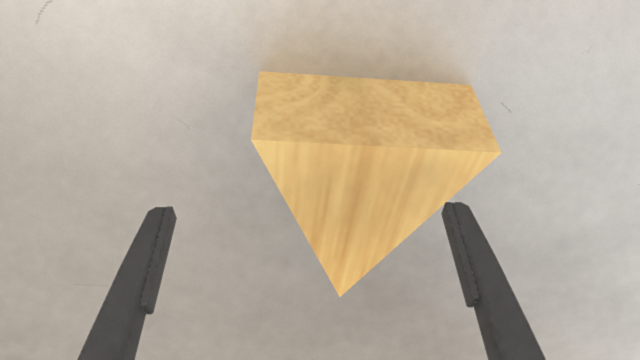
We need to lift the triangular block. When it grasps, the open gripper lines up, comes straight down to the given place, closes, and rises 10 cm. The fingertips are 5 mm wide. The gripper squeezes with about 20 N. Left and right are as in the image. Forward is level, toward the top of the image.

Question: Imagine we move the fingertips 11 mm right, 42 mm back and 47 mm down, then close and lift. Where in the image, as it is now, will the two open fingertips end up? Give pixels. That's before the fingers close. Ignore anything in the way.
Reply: (250, 185) and (424, 182)

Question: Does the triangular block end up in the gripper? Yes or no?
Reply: Yes
